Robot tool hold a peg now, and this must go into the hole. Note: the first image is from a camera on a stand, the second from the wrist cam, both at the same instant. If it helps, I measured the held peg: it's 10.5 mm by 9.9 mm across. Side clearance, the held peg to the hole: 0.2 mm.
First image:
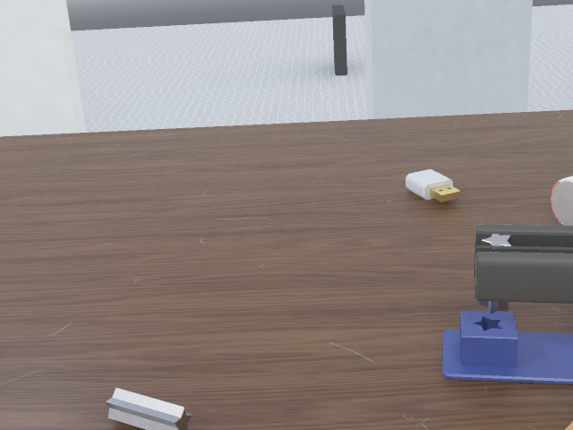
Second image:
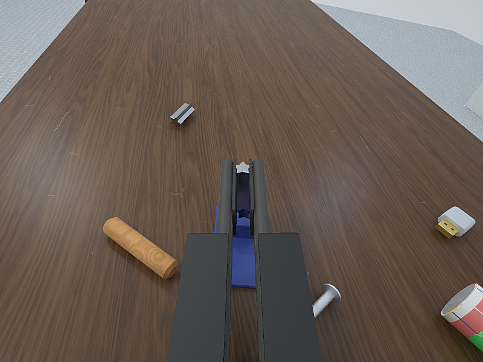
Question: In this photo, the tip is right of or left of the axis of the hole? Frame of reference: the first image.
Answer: Right
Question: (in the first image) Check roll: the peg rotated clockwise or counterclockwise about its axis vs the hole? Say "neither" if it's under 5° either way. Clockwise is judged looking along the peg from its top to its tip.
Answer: neither
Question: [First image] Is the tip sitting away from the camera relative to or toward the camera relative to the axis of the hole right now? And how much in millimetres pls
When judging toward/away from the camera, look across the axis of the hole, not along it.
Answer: Toward, 2.2 mm
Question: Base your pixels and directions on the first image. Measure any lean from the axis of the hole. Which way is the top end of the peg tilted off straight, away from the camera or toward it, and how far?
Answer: Toward the camera, 12 degrees
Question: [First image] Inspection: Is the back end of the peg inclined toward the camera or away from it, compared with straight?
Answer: The back end is inclined 12° toward the camera.
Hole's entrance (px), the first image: (488, 323)
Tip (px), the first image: (495, 305)
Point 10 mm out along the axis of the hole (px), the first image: (489, 299)
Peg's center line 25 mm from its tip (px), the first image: (497, 249)
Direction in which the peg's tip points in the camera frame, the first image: [0.10, 0.83, 0.55]
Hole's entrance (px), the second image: (243, 212)
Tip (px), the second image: (243, 205)
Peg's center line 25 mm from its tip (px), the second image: (242, 173)
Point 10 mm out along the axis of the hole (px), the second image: (247, 201)
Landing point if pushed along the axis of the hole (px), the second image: (240, 214)
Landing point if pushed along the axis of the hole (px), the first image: (494, 327)
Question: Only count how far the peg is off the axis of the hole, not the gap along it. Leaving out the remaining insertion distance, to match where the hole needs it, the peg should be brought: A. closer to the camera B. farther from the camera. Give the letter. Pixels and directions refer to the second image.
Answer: B
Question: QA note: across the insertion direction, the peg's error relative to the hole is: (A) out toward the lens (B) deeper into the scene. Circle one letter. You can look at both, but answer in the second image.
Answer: A
